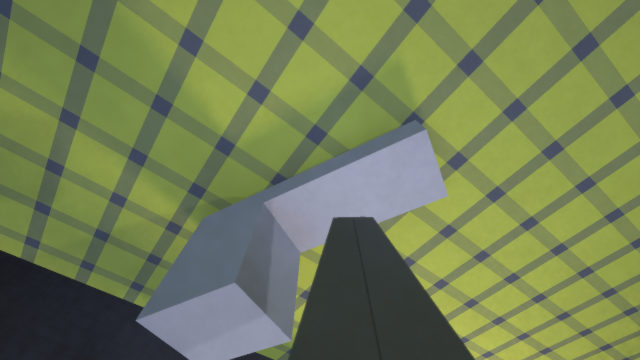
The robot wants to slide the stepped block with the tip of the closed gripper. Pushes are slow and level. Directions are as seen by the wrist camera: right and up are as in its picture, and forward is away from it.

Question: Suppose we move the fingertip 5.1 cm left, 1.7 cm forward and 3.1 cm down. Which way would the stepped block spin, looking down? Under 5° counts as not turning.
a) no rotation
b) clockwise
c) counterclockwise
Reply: c

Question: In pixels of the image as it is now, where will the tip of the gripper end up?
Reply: [232, 289]

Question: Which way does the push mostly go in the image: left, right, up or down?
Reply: left

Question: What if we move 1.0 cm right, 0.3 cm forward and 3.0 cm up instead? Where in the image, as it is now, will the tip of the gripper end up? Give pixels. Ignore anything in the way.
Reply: [376, 147]

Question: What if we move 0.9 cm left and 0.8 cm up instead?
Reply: [327, 204]

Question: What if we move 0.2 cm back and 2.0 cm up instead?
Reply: [352, 173]
